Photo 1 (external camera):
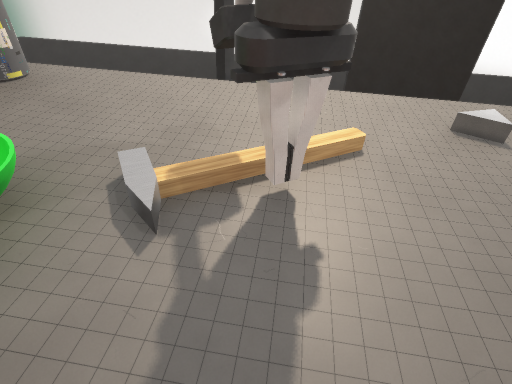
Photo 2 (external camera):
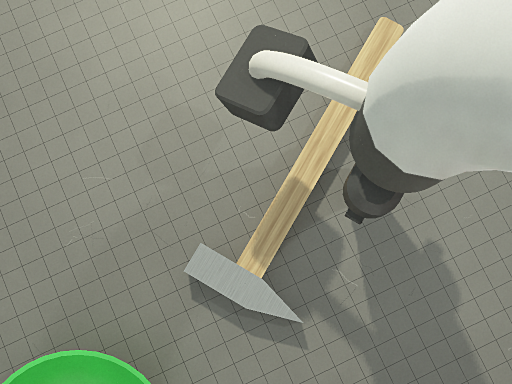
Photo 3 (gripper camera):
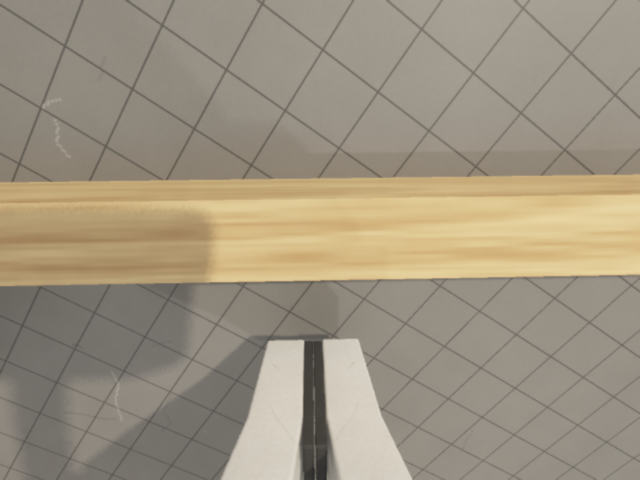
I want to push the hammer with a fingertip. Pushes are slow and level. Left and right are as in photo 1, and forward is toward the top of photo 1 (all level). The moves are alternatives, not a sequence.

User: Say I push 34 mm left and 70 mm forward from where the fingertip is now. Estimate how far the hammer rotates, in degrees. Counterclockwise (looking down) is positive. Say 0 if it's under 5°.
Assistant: 32

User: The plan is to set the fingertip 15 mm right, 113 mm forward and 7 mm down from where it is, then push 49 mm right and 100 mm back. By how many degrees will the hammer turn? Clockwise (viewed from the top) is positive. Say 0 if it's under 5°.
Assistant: 25

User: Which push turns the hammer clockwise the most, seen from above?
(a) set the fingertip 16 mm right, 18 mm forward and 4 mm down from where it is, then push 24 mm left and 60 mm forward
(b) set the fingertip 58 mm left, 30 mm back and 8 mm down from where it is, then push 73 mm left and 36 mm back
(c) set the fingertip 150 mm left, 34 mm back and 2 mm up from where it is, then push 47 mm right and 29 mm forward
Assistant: (b)

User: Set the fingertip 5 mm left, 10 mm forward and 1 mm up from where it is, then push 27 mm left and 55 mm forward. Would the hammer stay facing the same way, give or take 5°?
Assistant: No

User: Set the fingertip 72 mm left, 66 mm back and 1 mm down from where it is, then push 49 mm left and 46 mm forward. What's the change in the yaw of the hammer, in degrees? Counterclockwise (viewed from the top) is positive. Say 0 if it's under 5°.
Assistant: -36

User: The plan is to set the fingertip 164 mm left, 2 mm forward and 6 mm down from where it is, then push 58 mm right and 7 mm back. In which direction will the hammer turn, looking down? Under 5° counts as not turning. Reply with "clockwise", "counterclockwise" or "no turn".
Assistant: no turn
